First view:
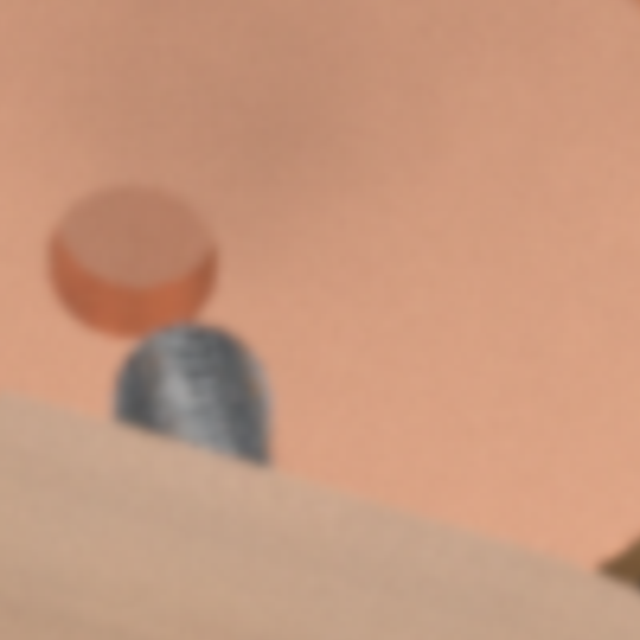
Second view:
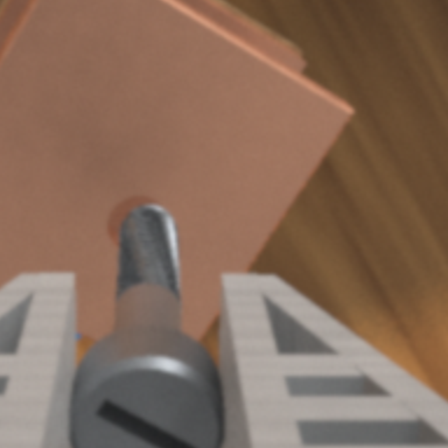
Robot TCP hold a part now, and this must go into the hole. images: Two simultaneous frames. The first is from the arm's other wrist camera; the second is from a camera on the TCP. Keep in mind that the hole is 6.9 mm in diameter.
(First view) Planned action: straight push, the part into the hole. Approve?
No. Swing the part's back end 6° away from the viewer, pivoting on its tip. Move the part 2.8 mm to the left and 0.8 mm toward the viewer. Then push it straight in.
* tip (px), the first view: [191, 392]
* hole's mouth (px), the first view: [132, 263]
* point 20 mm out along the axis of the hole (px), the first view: [101, 512]
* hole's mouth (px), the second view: [138, 225]
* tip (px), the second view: [148, 230]
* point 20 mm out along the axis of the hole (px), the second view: [158, 302]
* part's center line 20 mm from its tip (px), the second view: [148, 315]
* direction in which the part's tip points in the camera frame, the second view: [-0.03, -0.32, 0.95]
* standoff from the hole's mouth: 8.9 mm
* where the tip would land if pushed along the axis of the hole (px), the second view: [140, 200]
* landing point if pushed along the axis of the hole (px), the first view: [199, 289]
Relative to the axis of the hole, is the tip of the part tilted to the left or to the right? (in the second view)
right
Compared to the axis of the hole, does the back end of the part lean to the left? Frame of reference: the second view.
yes
